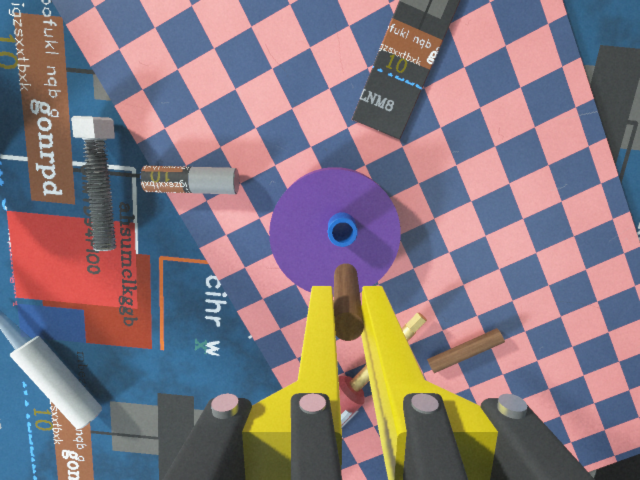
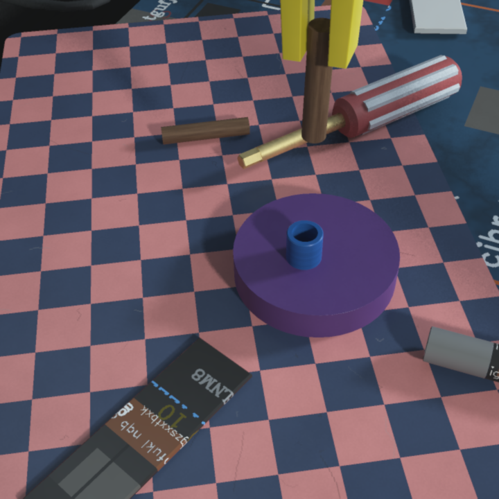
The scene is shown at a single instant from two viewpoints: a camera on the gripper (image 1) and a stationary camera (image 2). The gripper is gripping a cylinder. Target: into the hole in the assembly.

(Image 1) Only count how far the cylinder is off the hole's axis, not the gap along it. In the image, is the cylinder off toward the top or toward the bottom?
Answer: Bottom

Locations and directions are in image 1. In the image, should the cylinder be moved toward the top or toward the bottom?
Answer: Top

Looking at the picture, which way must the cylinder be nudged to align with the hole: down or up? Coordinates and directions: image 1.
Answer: Up
